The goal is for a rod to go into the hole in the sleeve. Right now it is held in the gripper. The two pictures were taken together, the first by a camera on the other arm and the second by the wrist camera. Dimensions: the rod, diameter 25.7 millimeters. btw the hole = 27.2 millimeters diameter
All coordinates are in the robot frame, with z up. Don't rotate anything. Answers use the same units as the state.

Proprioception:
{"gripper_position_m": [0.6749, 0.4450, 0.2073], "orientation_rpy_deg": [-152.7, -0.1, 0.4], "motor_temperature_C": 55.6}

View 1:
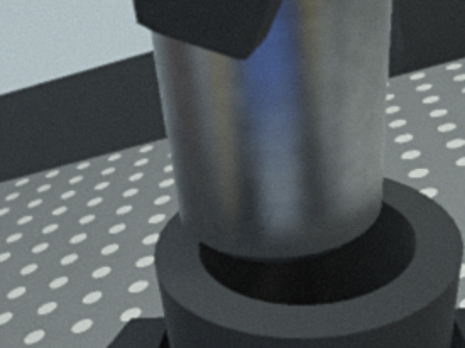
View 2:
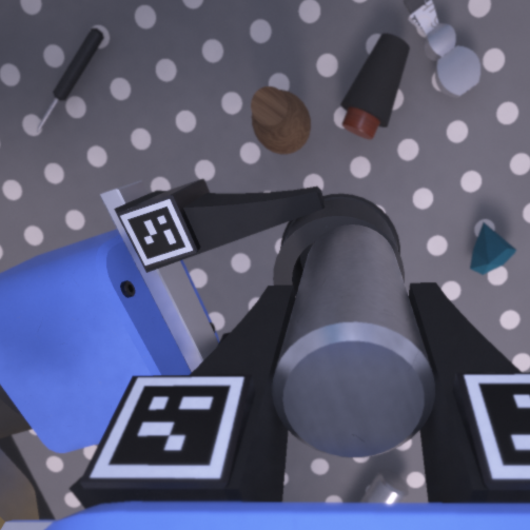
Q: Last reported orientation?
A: [-152.7, -0.1, 0.4]

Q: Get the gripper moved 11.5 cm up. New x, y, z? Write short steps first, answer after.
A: Now at [0.6749, 0.4450, 0.2073]
Move by [0.0000, 0.0000, 0.1150]
x: 0.6749 + 0.0000 = 0.6749
y: 0.4450 + 0.0000 = 0.4450
z: 0.2073 + 0.1150 = 0.3223
=> [0.6749, 0.4450, 0.3223]
